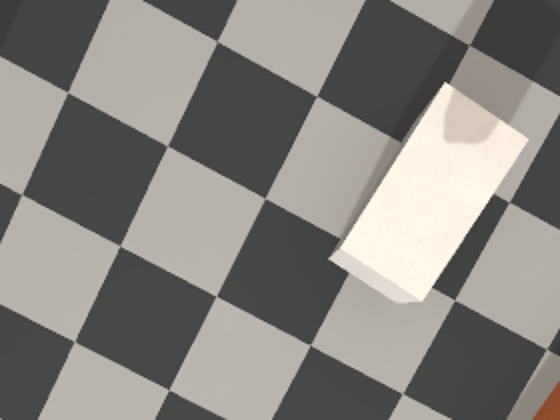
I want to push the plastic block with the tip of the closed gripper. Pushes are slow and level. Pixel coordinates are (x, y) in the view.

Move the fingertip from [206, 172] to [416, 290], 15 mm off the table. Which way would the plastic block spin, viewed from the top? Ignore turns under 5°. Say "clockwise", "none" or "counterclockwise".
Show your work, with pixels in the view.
In the view, it goes mostly right.
The center of mass is at [418, 205].
The push's line passes below the center of mass.
Pushing right, below the center of mass, turns it counterclockwise.
Answer: counterclockwise
